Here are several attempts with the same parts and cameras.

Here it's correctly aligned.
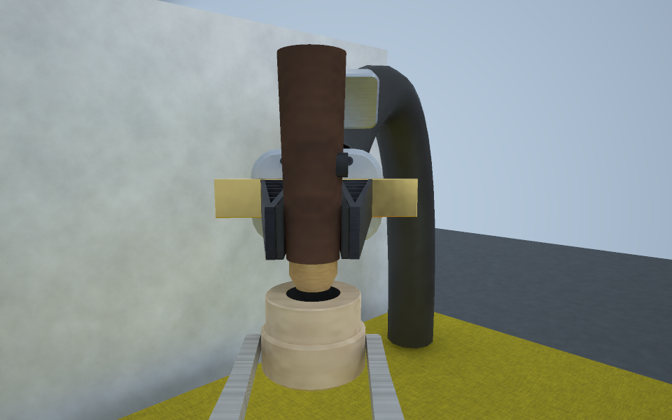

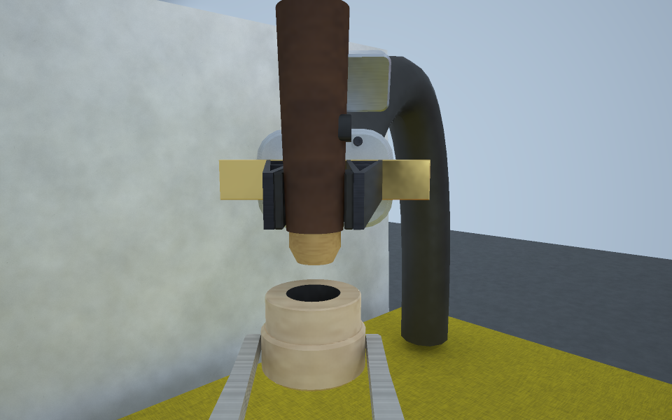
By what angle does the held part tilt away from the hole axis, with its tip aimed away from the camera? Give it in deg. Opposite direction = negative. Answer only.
-1

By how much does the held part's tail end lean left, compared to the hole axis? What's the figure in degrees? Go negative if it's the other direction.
0

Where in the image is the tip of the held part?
[315, 260]

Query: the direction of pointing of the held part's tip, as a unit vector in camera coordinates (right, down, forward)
[0.00, 0.99, 0.11]

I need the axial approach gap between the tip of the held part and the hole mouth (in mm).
12.1 mm

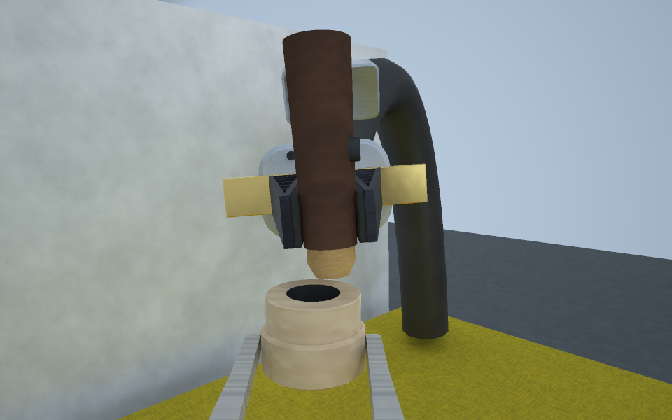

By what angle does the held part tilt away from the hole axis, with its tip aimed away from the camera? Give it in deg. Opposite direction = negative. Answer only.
-2

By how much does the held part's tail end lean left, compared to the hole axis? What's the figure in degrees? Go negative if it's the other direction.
4

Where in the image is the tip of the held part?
[332, 274]

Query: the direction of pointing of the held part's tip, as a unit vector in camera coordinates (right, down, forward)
[0.06, 0.99, 0.09]

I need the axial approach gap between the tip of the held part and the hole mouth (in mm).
5.9 mm

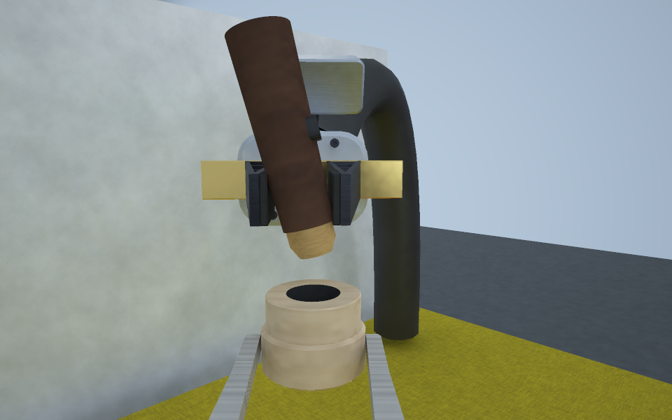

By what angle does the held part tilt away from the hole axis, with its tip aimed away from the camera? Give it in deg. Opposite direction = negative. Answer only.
-2

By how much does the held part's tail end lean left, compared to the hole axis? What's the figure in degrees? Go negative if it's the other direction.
14

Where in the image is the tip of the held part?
[316, 253]

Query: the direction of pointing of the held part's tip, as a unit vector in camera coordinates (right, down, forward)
[0.24, 0.96, 0.10]

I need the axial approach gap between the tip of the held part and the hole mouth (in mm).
11.7 mm

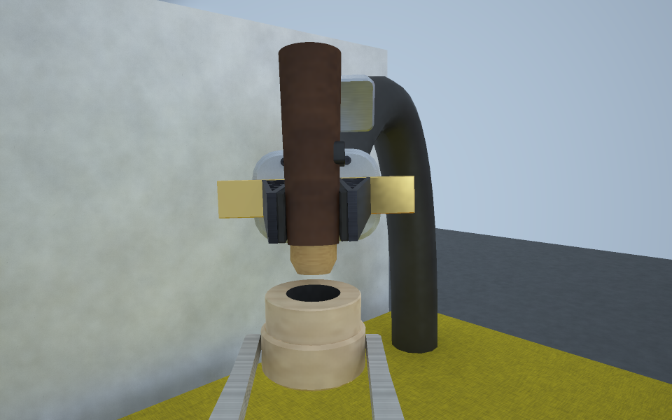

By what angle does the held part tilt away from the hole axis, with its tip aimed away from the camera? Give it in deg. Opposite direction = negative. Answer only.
-7

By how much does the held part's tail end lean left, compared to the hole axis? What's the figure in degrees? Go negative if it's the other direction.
1

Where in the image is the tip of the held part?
[313, 272]

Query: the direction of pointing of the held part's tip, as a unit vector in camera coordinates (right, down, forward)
[0.02, 1.00, 0.00]

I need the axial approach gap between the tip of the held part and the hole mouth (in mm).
5.1 mm
